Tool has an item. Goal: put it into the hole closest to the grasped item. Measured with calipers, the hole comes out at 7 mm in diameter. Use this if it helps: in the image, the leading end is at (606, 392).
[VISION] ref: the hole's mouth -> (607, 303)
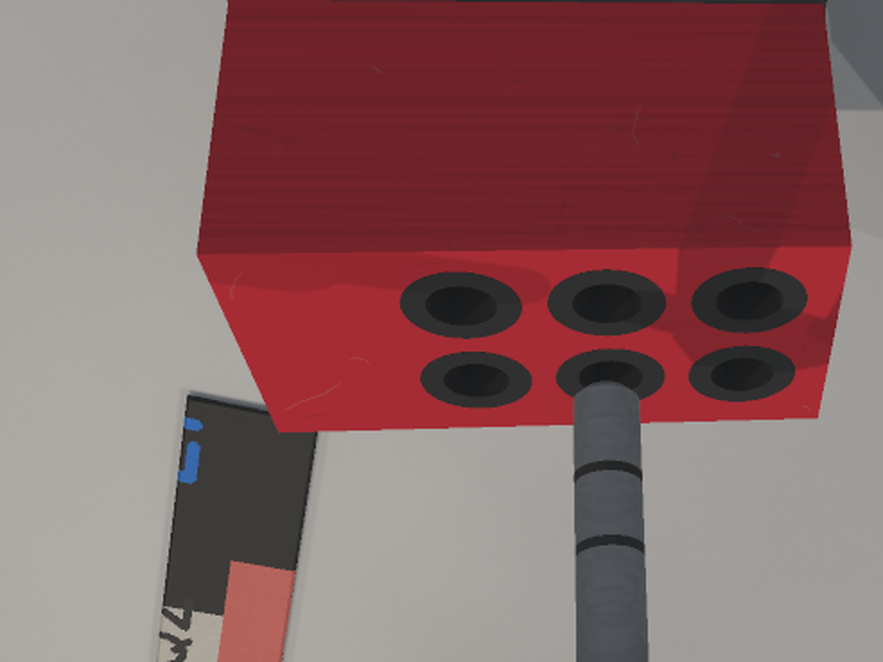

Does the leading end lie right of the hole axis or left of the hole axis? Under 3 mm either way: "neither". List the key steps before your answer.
Leading end at (606, 392), hole at (607, 303)
Gap along the axis ≈ 11.0 mm
Pushed straight in, it lands at (603, 297)
Its miss has a component of 3.1 px left
Scale that way ≈ 10.09 px/mm
Offset = 3.1 / 10.09 = 0.3 mm
Answer: neither
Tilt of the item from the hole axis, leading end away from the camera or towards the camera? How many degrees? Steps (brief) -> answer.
Leading end at (606, 392)
20 mm back along its center line: (610, 584)
If it were straight, that would be at (610, 583)
The difference has a component of 0.6 px away from the camera
At about 4.37 px/mm, that's 0.6 / 4.37 = 0.1 mm
Its tail end leans asin(0.1 / 20) = 0° that way
Answer: 0°
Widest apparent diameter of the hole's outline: 70 px
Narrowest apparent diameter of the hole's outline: 39 px
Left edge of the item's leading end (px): (582, 393)
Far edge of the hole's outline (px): (607, 322)
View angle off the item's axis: 60°
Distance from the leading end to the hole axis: 1.1 mm
